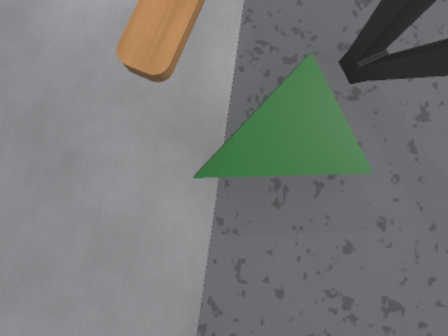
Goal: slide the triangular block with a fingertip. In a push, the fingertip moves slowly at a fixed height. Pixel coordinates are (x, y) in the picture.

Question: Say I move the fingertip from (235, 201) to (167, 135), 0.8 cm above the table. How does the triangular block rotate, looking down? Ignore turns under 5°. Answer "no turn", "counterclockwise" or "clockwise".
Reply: clockwise
